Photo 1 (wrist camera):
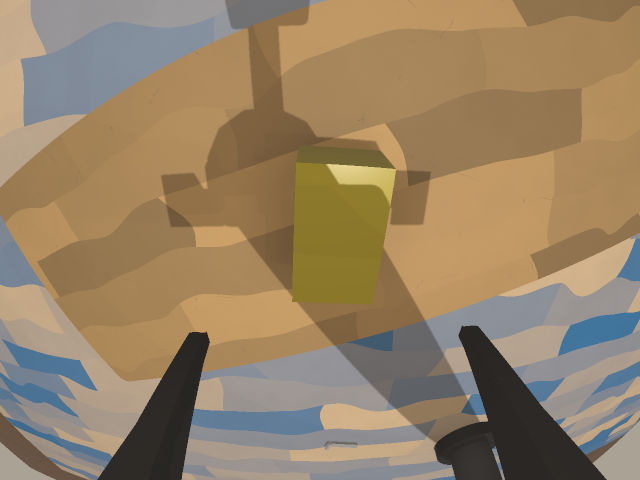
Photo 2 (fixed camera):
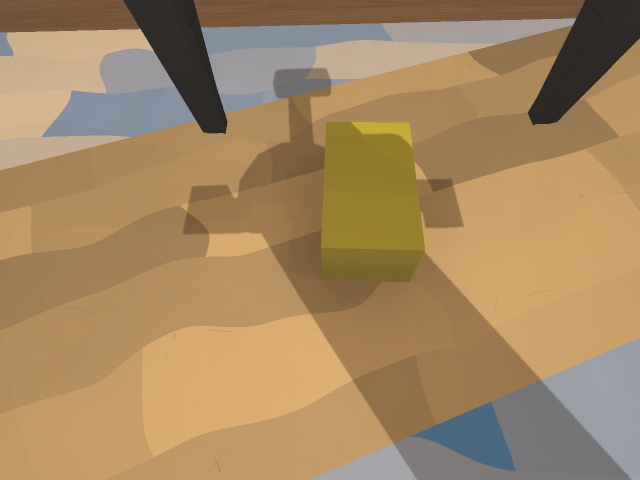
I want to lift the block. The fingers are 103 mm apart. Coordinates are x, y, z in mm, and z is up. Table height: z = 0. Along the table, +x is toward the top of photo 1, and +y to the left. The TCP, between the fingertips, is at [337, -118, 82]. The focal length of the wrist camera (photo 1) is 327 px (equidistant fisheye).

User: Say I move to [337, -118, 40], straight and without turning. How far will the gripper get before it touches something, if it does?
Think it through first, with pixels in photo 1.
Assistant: Path of the gripper's tip: [337, 338] to [331, 275]
Height above the table: 82 mm to 40 mm
Nothing is in the way.
Answer: All the way
